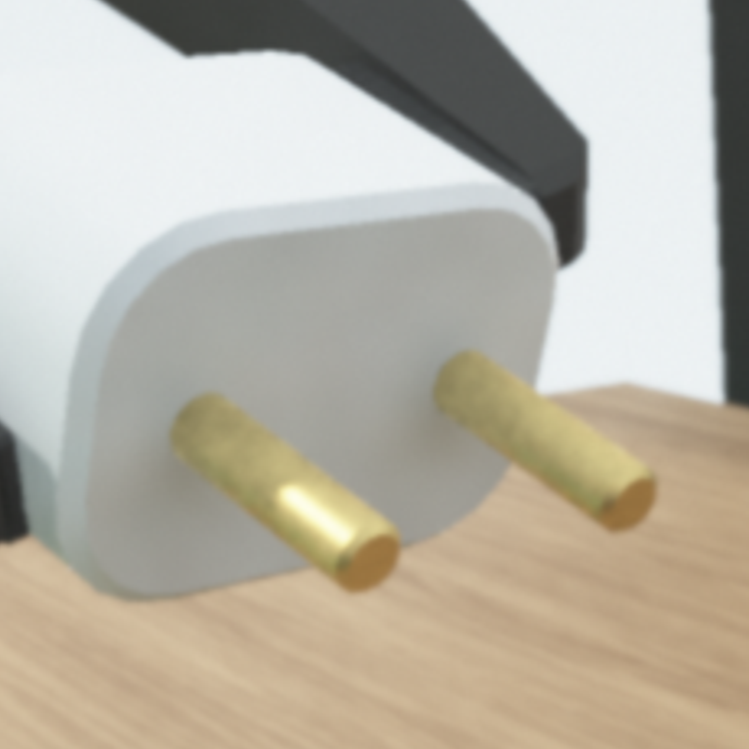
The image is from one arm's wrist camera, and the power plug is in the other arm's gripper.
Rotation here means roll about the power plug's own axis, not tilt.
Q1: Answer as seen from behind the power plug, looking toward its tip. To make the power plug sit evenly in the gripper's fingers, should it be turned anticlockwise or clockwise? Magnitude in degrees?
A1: Clockwise, 16°
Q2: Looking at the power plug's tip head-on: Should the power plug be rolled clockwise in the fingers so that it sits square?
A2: No
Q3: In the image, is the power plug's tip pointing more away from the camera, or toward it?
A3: Toward
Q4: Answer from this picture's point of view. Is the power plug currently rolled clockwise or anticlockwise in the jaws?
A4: Clockwise
